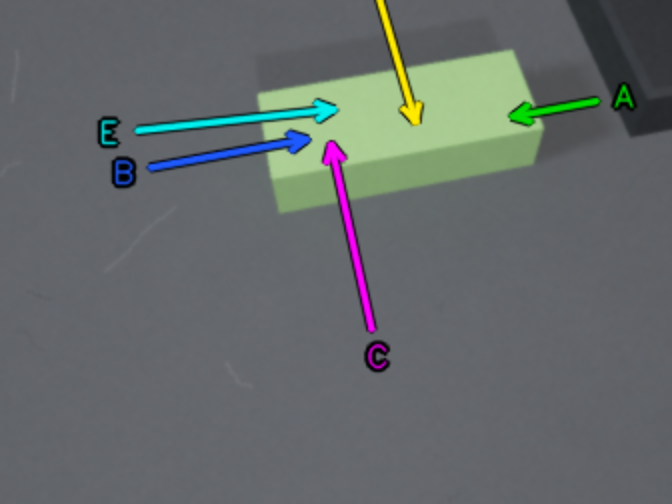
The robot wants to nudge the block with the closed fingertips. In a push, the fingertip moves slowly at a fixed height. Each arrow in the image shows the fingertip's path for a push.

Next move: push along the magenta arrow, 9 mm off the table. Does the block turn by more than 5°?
Yes
